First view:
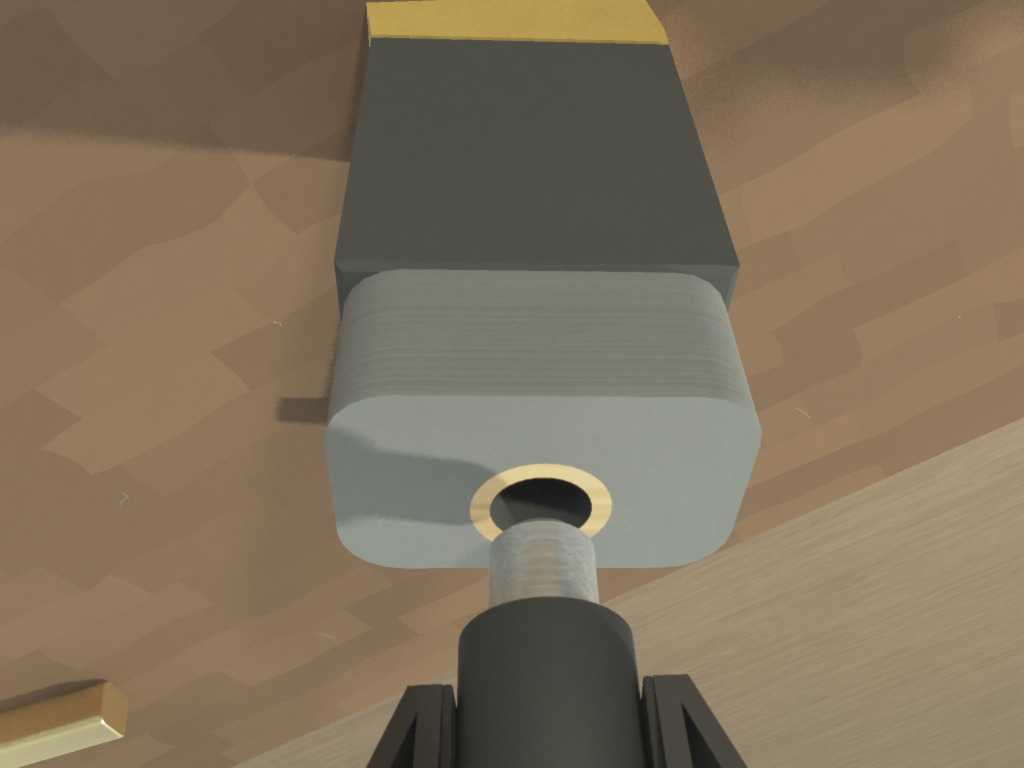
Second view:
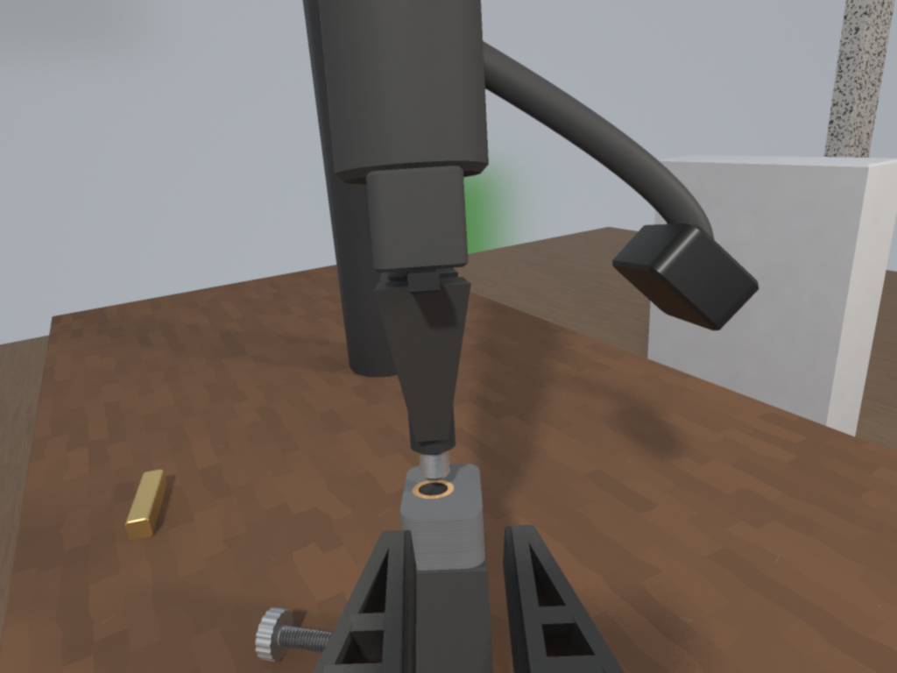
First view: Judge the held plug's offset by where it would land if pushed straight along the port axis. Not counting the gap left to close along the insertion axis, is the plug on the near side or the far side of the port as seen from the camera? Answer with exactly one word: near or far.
near
